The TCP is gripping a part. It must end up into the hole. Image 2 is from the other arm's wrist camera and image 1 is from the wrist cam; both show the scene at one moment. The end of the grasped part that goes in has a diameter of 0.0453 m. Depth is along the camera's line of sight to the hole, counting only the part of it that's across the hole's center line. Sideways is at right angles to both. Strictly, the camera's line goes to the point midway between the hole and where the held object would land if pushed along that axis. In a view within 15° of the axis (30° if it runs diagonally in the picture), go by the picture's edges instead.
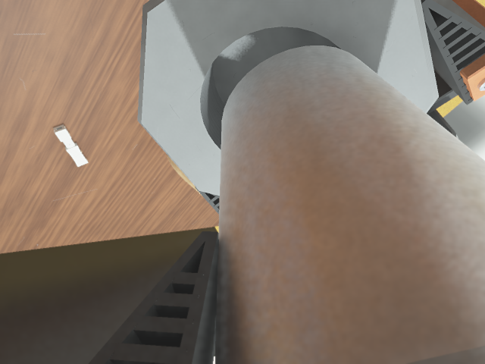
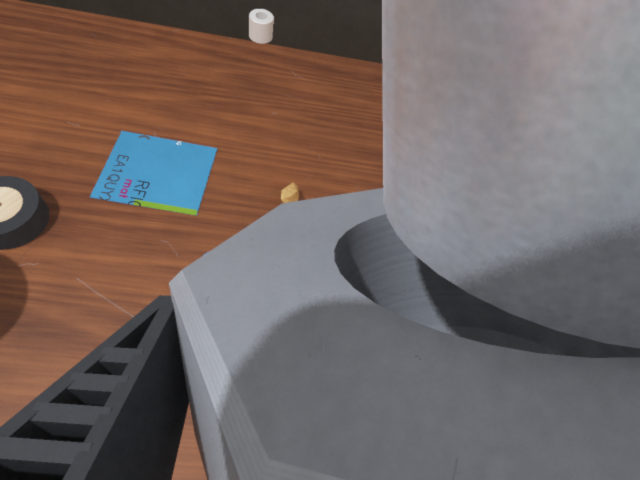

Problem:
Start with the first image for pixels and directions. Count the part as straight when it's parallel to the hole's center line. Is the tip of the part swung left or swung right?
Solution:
It's swung left.

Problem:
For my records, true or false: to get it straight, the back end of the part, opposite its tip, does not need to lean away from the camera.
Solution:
True

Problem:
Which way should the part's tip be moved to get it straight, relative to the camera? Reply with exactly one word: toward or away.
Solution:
away

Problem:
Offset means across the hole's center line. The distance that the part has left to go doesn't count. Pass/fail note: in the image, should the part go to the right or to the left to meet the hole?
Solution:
To the left
